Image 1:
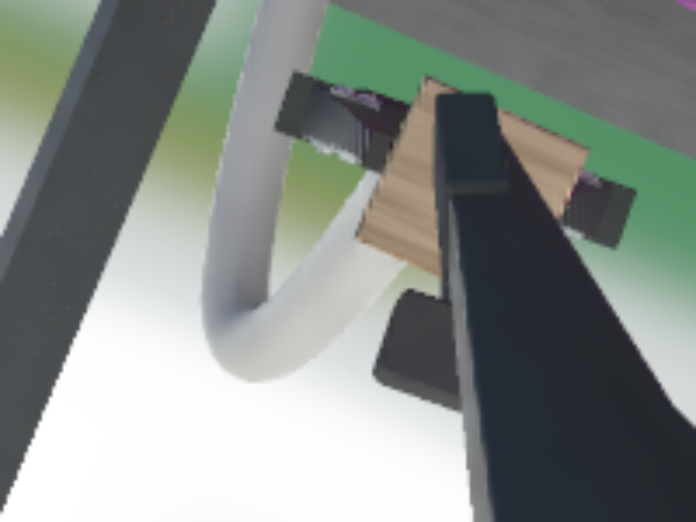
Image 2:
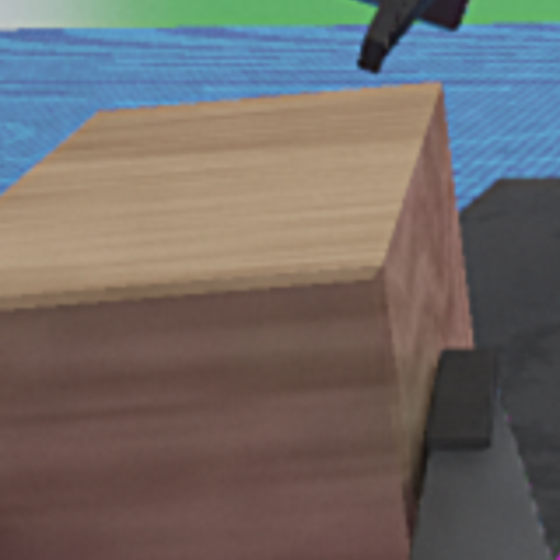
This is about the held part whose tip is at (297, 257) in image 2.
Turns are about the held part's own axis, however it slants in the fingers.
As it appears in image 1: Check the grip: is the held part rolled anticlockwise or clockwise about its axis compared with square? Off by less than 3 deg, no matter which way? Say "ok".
Clockwise

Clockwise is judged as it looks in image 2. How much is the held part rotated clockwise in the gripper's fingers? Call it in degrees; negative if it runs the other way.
-5
